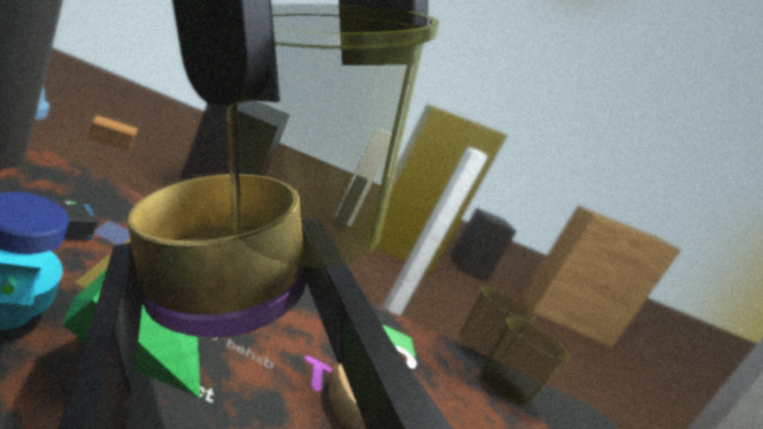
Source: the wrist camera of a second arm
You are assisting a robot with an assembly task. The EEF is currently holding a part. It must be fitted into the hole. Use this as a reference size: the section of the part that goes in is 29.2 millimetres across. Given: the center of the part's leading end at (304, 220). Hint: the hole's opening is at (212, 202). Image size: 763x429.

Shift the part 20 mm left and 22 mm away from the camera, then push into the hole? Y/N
No. Swing the part's rear end 7.4 degrees left and 8.3 degrees away from the camera, pivoting on its leading end. Then make that move, and slide it straight in.

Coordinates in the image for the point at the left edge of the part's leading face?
(231, 220)

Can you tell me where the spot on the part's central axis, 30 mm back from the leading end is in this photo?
(317, 73)

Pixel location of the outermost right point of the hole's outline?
(292, 194)

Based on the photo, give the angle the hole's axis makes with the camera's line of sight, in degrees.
68.1 degrees

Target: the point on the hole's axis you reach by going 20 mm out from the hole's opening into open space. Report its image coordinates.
(202, 125)

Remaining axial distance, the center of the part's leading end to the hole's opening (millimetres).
3 mm

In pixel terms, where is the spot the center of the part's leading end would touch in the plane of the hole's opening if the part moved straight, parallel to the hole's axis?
(305, 234)

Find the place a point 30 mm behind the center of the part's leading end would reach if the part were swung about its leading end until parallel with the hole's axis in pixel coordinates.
(291, 70)
